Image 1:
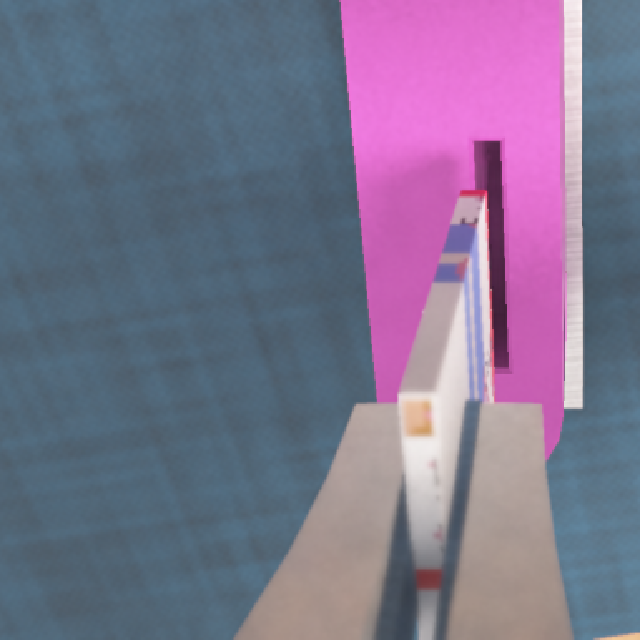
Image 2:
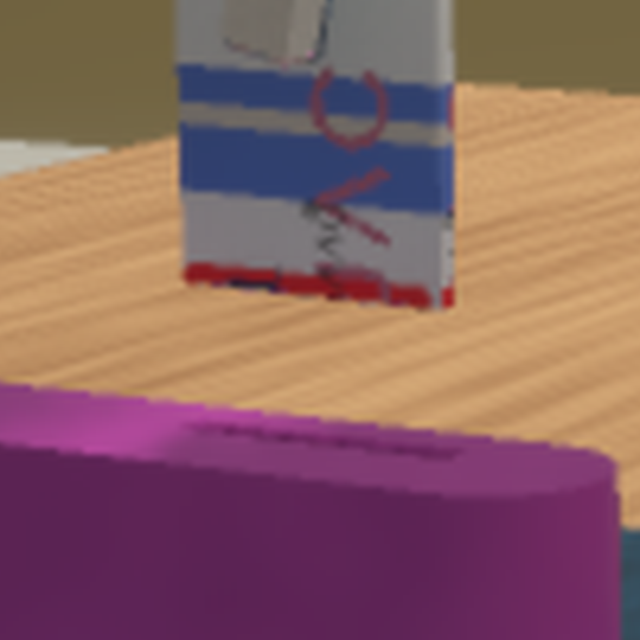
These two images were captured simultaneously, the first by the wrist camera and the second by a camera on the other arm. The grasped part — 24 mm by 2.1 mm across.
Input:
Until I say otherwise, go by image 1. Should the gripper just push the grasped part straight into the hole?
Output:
Yes. It's lined up and straight, so guide it straight in.
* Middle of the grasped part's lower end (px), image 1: x=480, y=316
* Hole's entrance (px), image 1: x=491, y=261
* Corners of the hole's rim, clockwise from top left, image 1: x=472, y=141, x=500, y=141, x=508, y=370, x=483, y=370
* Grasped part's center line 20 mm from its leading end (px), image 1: x=453, y=449
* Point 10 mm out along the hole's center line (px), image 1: x=481, y=307
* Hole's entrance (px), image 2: x=321, y=439
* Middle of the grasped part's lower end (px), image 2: x=317, y=295
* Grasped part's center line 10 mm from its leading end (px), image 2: x=315, y=170
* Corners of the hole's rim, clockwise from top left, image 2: x=183, y=427, x=201, y=421, x=462, y=450, x=445, y=457
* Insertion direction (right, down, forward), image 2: [-0.01, 0.98, 0.22]
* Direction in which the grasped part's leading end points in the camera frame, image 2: [-0.02, 0.98, 0.22]
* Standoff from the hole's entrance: 11.6 mm
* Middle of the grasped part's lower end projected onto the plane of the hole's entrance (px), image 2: x=321, y=439
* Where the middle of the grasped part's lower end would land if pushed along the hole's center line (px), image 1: x=491, y=261
